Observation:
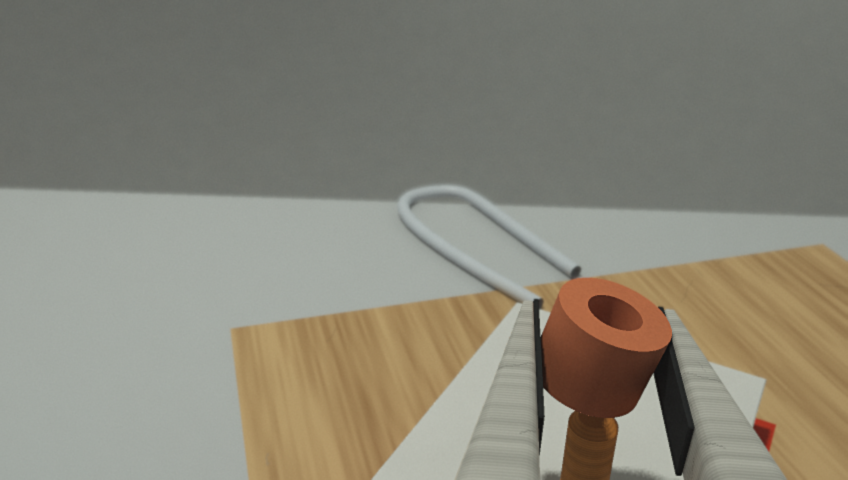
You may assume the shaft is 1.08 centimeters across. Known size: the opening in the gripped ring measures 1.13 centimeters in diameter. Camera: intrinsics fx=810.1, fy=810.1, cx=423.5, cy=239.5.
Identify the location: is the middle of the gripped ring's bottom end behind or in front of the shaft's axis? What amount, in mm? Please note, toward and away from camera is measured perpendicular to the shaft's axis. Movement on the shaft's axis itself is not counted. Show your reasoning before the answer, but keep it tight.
Leading end at x=584, y=378, shaft at x=594, y=417
Gap along the axis ≈ 11.2 mm
Pushed straight on, it lands at x=578, y=419
Its miss has a component of 5.3 px toward the viewer
Scale that way ≈ 3.09 px/mm
Offset = 5.3 / 3.09 = 1.7 mm
Final answer: 1.7 mm in front
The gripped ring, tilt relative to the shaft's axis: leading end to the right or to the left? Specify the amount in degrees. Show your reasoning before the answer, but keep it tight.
Leading end at x=584, y=378
10 mm back along its center line: x=601, y=341
If it were straight, that would be at x=590, y=339
The difference has a component of 11.6 px to the right
At about 5.09 px/mm, that's 11.6 / 5.09 = 2.3 mm
Its top leans asin(2.3 / 10) = 13° that way, so its leading end points to the left
Final answer: 13 degrees left
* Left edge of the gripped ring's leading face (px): x=531, y=358
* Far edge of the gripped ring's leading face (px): x=589, y=347
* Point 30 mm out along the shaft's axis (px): x=612, y=301
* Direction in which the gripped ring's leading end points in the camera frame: [-0.25, 0.83, 0.50]
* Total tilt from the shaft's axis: 13 degrees
